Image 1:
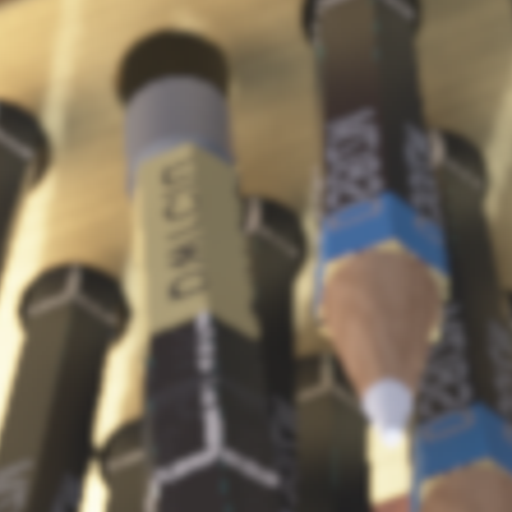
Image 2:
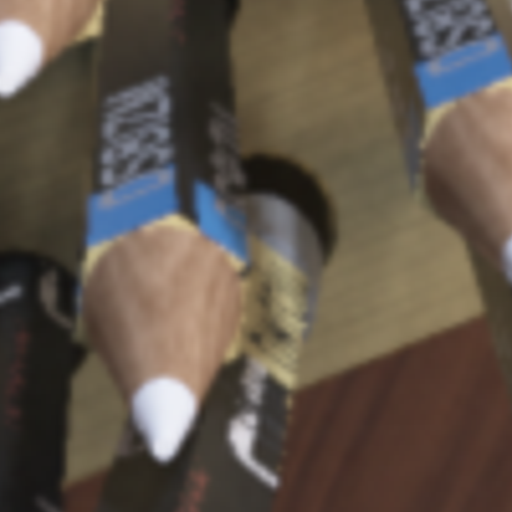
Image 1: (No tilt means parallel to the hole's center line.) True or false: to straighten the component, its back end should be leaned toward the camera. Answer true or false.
true

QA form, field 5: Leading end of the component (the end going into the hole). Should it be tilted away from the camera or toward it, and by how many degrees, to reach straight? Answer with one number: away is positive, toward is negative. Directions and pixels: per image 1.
7°

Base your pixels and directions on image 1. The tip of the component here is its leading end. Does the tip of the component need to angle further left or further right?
Further right

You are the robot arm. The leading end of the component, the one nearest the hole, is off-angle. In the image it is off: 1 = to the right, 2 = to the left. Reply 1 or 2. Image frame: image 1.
2

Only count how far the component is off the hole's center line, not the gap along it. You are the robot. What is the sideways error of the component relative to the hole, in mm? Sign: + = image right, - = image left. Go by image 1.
+1 mm

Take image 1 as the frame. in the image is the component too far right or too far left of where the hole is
too far right

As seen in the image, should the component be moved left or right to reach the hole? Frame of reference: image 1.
Left
